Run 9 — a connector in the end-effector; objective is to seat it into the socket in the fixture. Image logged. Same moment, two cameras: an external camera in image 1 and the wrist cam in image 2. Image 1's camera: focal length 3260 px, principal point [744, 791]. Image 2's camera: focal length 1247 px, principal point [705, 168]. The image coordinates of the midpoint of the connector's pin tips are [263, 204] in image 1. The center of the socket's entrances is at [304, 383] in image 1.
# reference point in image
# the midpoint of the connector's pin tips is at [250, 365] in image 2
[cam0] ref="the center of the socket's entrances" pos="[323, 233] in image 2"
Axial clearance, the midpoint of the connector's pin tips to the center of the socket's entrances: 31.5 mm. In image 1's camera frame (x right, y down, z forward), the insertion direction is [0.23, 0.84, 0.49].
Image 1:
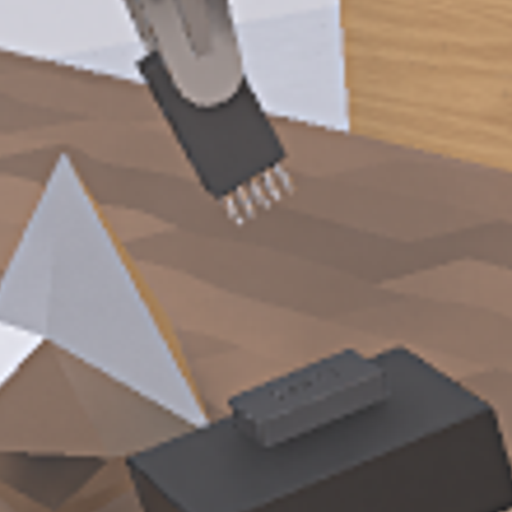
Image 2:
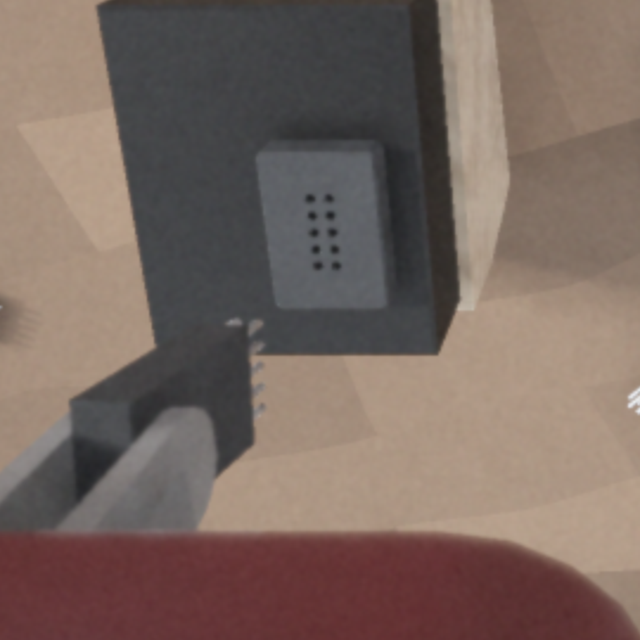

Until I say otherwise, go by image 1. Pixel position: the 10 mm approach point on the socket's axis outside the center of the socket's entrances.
[286, 330]
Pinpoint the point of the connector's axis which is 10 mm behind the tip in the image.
[236, 154]
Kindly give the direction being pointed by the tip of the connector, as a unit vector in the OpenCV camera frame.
[0.36, 0.72, 0.59]
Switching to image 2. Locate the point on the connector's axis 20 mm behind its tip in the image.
[164, 429]
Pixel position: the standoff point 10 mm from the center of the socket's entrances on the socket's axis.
[301, 263]
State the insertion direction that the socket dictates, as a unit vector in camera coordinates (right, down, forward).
[0.00, -0.35, 0.94]
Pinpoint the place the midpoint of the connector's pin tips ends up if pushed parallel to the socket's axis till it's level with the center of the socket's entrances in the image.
[327, 253]
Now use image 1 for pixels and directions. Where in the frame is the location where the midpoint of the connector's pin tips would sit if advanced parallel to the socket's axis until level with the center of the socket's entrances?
[320, 377]
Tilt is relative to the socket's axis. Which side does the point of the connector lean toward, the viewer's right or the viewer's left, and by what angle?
The viewer's right, 10°
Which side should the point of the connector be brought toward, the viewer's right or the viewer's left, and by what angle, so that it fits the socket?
The viewer's left, 10°
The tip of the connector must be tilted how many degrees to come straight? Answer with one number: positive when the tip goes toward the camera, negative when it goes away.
+7°
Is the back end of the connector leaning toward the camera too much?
Yes
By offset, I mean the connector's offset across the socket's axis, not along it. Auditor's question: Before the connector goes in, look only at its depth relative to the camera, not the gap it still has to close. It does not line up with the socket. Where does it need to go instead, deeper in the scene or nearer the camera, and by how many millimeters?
Nearer the camera, 0.9 mm
